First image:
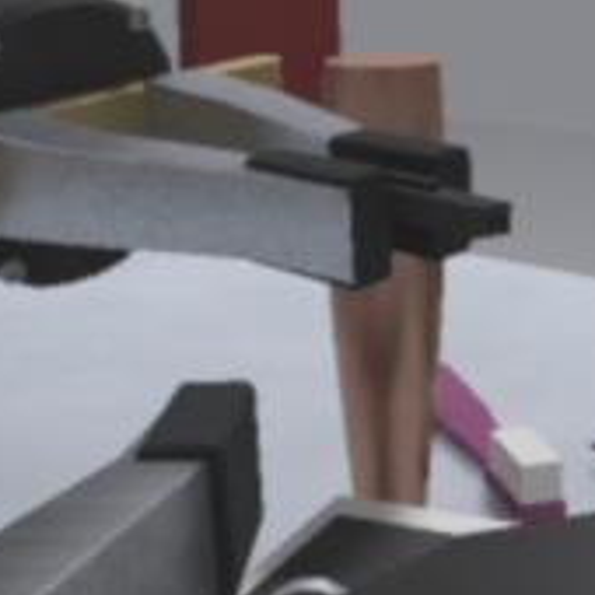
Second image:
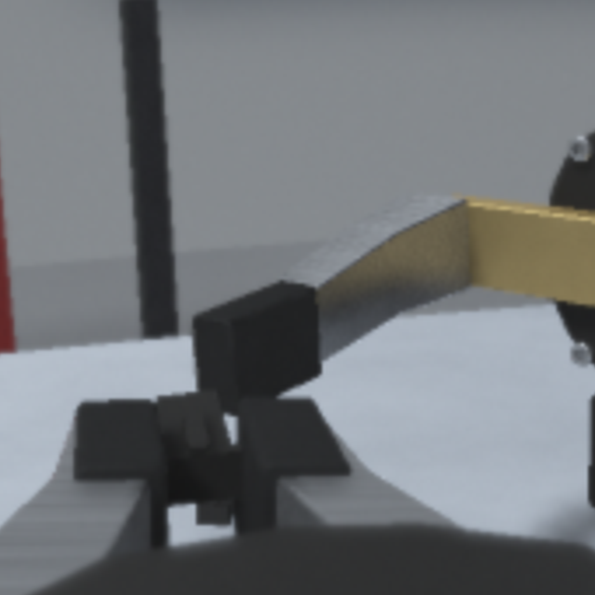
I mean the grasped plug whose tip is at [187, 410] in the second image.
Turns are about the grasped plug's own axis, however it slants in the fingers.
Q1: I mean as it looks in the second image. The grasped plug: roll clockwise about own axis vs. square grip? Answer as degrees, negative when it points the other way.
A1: -6
